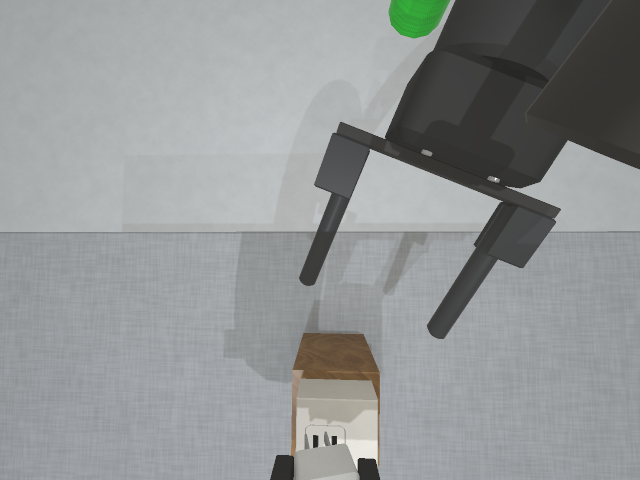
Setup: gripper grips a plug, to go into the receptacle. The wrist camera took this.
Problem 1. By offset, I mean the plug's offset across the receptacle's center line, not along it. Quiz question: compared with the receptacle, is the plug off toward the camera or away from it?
Toward it
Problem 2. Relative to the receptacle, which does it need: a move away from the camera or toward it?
away
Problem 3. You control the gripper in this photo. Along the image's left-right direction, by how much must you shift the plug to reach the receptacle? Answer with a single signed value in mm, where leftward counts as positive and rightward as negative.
-6.3 mm
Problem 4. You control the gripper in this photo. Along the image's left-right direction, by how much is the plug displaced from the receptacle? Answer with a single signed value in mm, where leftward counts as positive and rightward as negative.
+6.3 mm
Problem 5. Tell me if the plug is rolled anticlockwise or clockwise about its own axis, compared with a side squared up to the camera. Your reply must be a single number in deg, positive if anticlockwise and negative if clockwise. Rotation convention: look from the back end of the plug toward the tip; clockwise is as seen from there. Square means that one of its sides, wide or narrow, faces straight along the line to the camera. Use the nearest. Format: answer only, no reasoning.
-14
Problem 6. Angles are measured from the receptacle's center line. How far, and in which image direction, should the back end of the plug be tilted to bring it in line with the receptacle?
13° to the left
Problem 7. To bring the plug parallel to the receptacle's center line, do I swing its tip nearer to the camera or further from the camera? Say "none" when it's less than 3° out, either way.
none
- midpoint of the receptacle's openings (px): [324, 442]
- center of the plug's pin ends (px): [315, 437]
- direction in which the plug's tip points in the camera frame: [-0.20, 0.03, 0.98]
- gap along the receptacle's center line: 10.9 mm
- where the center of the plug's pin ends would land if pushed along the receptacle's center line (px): [316, 425]
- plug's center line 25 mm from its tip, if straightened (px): [313, 473]
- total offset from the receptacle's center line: 12.5 mm
